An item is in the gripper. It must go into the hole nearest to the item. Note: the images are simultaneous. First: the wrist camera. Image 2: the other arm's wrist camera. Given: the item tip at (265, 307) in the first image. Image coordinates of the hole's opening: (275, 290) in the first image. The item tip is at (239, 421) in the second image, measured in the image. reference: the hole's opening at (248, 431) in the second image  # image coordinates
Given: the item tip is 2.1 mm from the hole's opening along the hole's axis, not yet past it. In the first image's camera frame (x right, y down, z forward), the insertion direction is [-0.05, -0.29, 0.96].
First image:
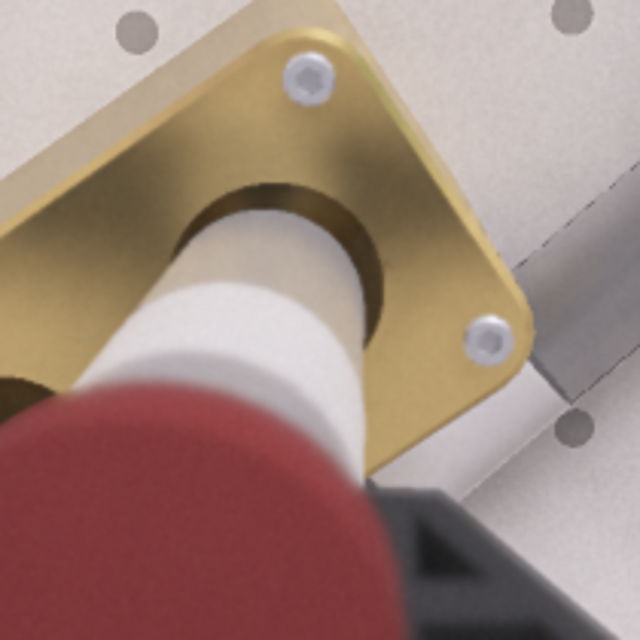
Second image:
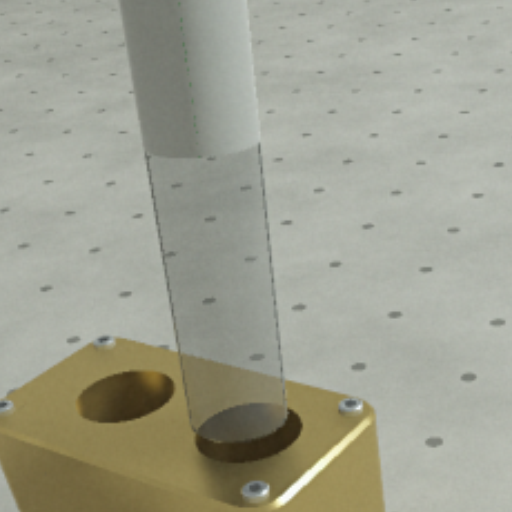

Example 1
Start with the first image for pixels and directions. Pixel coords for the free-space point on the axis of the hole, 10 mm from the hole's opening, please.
(275, 314)
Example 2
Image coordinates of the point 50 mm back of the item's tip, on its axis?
(227, 414)
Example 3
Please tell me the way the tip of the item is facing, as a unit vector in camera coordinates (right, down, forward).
[0.00, -0.22, 0.98]
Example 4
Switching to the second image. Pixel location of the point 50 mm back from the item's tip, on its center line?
(203, 156)
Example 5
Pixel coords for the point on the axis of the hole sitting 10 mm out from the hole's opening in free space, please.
(239, 387)
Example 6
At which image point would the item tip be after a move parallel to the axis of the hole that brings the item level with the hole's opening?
(241, 430)
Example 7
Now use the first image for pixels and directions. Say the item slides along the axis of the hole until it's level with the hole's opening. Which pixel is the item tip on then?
(265, 302)
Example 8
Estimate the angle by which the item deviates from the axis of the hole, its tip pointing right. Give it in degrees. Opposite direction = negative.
3
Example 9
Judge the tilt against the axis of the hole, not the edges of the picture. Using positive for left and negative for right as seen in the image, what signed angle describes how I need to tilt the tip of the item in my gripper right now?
3°
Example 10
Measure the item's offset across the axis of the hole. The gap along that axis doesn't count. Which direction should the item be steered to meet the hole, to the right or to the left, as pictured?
It should be steered to the right.
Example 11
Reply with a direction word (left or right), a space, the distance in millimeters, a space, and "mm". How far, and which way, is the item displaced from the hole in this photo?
left 1.1 mm
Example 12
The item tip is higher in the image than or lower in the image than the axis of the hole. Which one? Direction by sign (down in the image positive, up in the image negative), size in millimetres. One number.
1.2
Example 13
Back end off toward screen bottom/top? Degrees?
Toward screen top, 4°
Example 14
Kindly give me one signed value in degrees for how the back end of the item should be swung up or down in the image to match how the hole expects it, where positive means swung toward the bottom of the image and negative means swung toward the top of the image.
+4°
